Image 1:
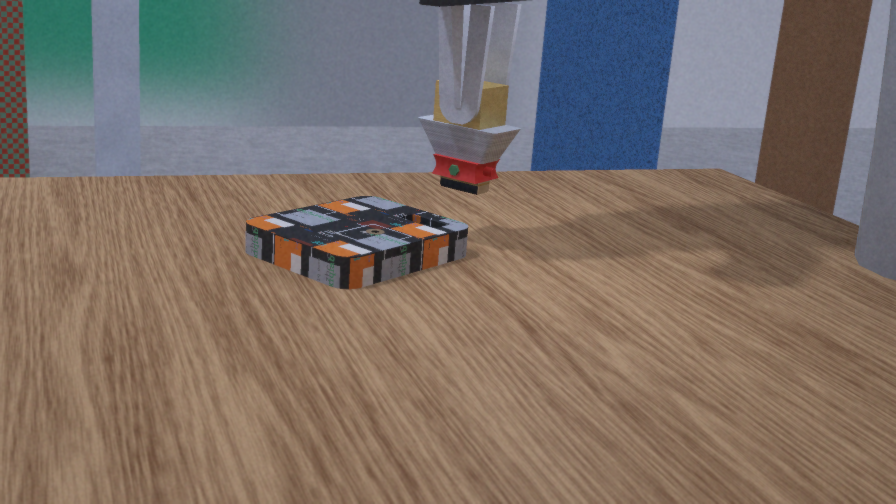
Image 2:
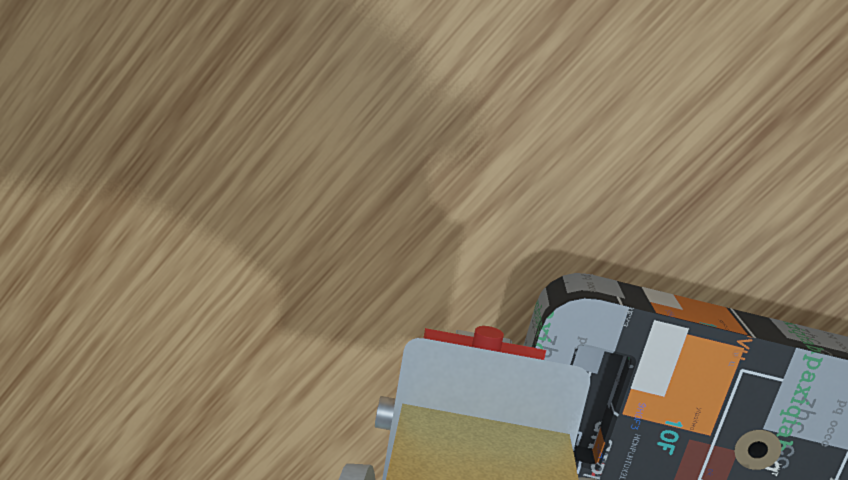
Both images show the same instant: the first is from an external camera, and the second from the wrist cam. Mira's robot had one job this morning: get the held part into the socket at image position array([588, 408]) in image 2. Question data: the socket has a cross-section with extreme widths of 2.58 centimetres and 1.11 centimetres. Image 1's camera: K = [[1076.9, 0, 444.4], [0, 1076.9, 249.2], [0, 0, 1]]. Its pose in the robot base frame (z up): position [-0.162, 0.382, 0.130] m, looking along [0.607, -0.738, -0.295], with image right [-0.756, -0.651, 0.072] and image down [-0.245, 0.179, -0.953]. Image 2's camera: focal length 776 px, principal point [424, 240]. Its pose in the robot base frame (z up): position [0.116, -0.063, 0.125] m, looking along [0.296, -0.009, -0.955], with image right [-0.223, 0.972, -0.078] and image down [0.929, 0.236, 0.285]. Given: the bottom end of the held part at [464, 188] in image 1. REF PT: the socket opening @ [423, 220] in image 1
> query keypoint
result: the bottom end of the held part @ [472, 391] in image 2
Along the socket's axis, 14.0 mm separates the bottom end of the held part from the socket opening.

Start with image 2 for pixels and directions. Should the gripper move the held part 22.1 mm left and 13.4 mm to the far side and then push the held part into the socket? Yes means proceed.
No. That move goes the wrong way. Turn the held part 3.8° clockwise, as seen from its back end. Shift the held part 22.1 mm right and 13.4 mm to the far side. Then push it straight in.

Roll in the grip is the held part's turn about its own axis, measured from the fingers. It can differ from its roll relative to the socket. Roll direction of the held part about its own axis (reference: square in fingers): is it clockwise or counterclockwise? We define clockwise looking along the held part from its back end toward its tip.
clockwise
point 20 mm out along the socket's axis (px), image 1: [426, 182]
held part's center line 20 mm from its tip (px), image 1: [466, 151]
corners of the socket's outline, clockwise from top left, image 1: [398, 216], [412, 212], [449, 224], [435, 227]
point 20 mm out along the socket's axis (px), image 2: [602, 462]
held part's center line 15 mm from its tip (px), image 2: [470, 433]
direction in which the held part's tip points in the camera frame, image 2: [0.08, -0.29, 0.96]
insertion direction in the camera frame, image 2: [0.08, -0.29, 0.96]
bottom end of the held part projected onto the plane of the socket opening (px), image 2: [473, 359]
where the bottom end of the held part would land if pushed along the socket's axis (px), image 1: [461, 214]

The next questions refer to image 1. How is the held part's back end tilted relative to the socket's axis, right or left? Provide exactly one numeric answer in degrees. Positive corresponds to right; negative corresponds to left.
0.0
